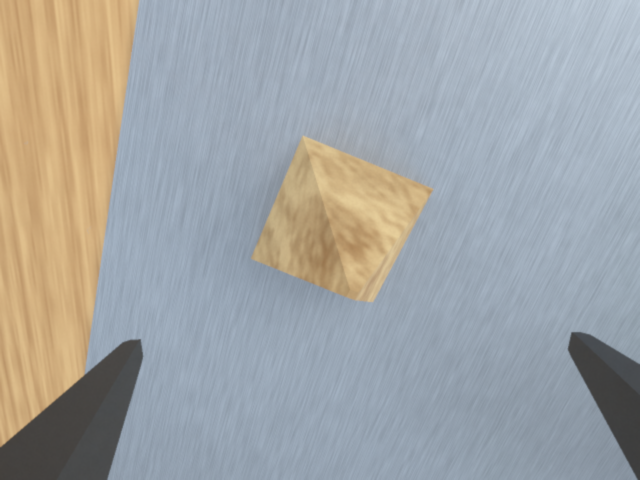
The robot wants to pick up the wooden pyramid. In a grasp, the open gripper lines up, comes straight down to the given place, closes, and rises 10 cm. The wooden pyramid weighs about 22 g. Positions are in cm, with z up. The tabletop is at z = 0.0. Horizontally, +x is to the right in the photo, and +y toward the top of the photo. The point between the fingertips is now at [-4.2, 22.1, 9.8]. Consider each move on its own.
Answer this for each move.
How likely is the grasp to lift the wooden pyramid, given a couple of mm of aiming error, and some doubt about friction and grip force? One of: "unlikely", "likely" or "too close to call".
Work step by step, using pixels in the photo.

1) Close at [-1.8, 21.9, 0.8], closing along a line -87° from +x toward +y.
Open fingertips: [407, 60] and [405, 282]
Their height above the table: 0.8 cm
Way in: clear.
The fingers overlap it by 1.1 cm from their tips.
They meet a corner or a slope.
That's too steep for friction to hold.
Answer: unlikely

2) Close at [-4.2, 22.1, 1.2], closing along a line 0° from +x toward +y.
Open fingertips: [210, 179] and [449, 178]
Their height above the table: 1.2 cm
Way in: clear.
The fingers overlap it by 0.8 cm from their tips.
They meet a corner or a slope.
That's too steep for friction to hold.
Answer: unlikely
